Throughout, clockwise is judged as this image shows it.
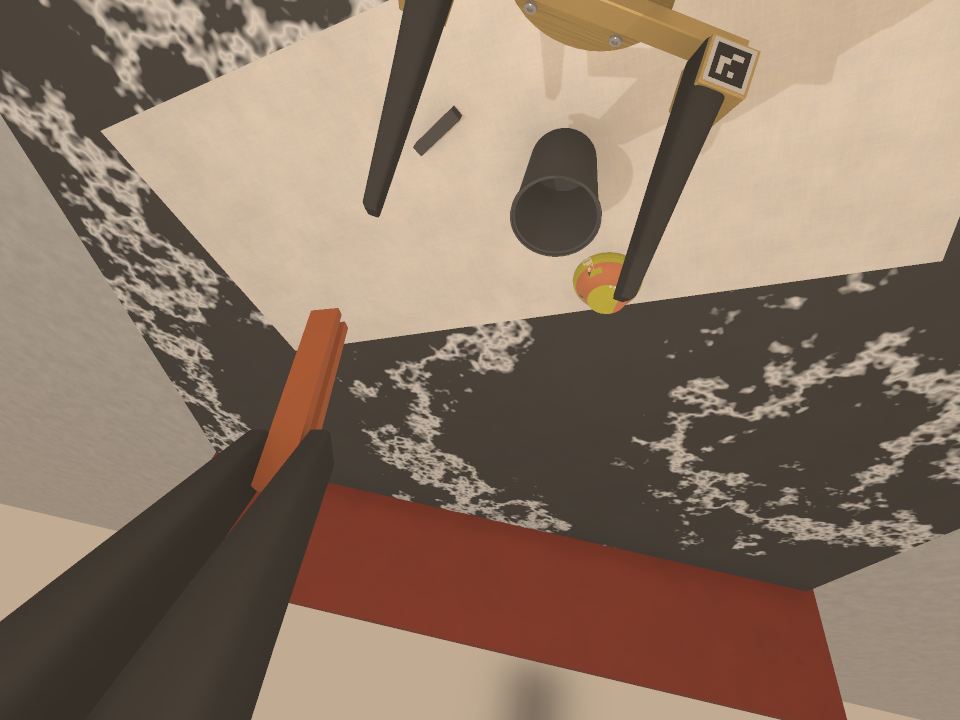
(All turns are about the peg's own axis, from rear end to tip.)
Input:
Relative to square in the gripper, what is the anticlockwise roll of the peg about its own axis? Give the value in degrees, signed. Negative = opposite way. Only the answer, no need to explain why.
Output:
7
